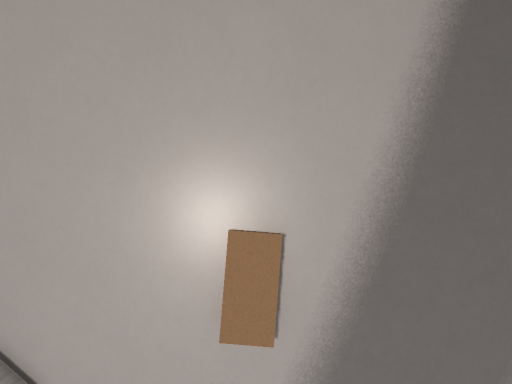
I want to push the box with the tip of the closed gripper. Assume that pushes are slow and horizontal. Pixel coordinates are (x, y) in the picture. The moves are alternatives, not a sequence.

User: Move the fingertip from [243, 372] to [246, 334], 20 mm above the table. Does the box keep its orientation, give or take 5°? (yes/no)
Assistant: yes

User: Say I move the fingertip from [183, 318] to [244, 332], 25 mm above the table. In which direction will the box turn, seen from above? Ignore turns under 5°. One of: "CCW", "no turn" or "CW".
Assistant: CCW

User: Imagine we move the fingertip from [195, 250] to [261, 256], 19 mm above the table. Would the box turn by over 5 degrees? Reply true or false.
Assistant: true

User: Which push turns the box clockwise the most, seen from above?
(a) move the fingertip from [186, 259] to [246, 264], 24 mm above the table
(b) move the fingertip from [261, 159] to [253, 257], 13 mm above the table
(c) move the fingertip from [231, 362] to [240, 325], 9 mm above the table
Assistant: (a)

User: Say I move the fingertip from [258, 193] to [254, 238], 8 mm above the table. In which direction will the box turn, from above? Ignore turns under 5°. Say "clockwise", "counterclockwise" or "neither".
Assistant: neither

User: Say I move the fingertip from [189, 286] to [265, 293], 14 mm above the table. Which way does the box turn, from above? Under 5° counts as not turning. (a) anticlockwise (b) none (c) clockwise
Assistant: a

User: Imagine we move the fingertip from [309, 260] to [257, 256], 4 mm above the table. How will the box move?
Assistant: It slides, and turns counterclockwise by about 35° (seen from above).

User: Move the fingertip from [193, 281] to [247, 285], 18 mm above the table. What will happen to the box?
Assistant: It slides along with almost no turn.
